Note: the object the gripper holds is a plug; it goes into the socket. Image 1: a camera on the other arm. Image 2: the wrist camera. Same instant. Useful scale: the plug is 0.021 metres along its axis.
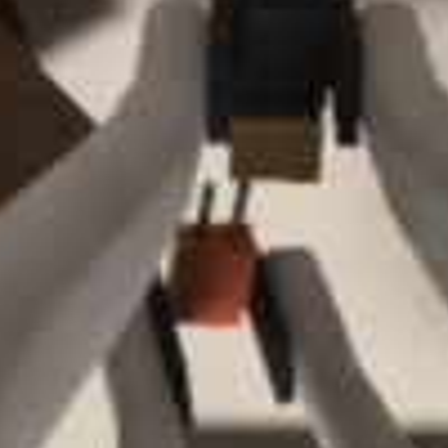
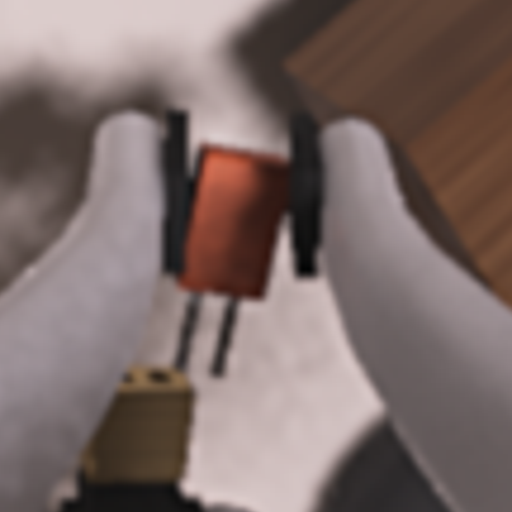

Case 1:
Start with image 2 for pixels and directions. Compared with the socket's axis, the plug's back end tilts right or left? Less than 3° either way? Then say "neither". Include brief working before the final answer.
Tip at (198, 372)
20 mm back along its center line: (246, 159)
If it were straight, that would be at (223, 160)
The difference has a component of 22.6 px right
At about 11.47 px/mm, that's 22.6 / 11.47 = 2.0 mm
Its back end leans asin(2.0 / 20) = 6° that way, so its tip points left
Answer: right

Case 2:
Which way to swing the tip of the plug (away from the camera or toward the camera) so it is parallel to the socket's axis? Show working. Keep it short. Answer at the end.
Tip at (198, 372)
20 mm back along its center line: (246, 159)
If it were straight, that would be at (223, 160)
The difference has a component of 5.1 px away from the camera
At about 3.41 px/mm, that's 5.1 / 3.41 = 1.5 mm
Its back end leans asin(1.5 / 20) = 4° that way, so its tip points toward the camera
Answer: away

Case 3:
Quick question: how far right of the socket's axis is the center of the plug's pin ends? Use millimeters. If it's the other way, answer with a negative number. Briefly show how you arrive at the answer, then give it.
Tip at (198, 372), socket at (142, 377)
Gap along the axis ≈ 1.3 mm
Pushed straight in, it lands at (196, 385)
Its miss has a component of 54.9 px right
Scale that way ≈ 11.04 px/mm
Offset = 54.9 / 11.04 = 5.0 mm
Answer: 5.0
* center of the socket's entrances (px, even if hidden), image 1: (274, 164)
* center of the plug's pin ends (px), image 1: (227, 185)
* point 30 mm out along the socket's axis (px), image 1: (264, 354)
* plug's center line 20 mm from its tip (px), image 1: (202, 307)
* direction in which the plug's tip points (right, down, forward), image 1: [0.12, -0.72, -0.68]
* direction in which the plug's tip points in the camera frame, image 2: [-0.20, 0.95, 0.23]
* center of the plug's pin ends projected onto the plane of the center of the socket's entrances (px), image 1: (227, 176)

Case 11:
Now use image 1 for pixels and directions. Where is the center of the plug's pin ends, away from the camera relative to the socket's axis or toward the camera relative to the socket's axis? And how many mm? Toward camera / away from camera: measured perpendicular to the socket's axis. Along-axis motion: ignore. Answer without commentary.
toward, 1.9 mm

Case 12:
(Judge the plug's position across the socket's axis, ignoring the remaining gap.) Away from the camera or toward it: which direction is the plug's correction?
Away from the camera.
